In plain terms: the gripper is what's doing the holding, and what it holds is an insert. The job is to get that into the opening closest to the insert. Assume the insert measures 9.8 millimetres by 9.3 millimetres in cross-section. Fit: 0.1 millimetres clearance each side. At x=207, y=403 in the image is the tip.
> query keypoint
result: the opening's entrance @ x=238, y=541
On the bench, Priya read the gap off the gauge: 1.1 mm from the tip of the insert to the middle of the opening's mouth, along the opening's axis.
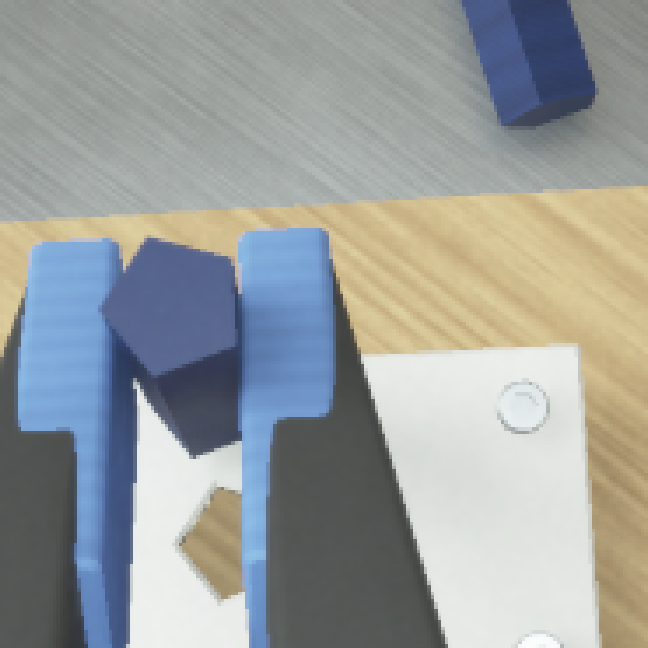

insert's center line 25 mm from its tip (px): x=192, y=361
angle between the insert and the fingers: 45°
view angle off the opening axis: 4°
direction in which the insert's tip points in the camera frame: [0.04, 0.14, 0.99]
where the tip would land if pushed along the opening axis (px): x=208, y=404
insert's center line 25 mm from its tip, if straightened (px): x=191, y=364

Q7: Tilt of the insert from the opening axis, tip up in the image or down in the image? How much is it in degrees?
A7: 1° down

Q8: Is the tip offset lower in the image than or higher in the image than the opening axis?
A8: higher

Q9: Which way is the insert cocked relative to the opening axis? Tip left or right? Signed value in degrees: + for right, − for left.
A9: 0
